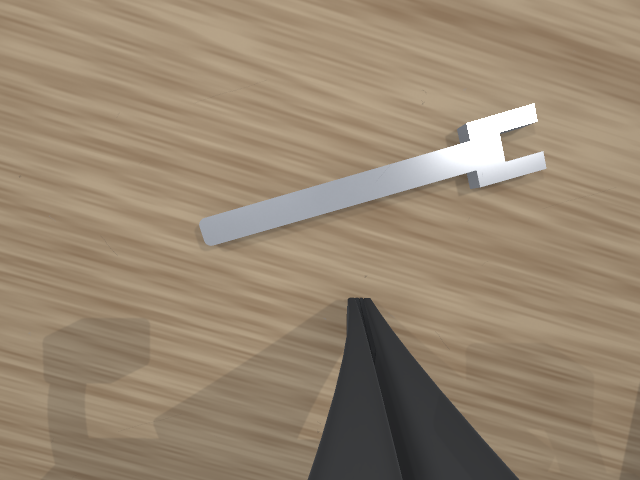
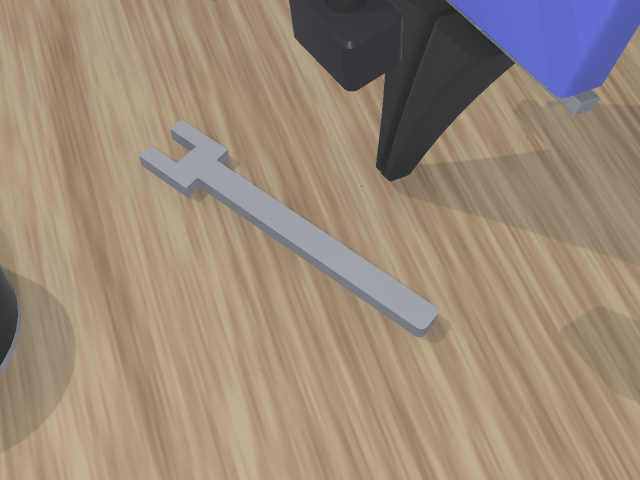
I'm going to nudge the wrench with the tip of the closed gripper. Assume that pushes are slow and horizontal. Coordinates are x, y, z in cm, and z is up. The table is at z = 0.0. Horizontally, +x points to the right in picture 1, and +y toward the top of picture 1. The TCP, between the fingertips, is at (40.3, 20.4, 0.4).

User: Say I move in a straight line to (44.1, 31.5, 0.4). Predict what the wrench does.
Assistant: It slides, and turns counterclockwise by about 25° (seen from above).
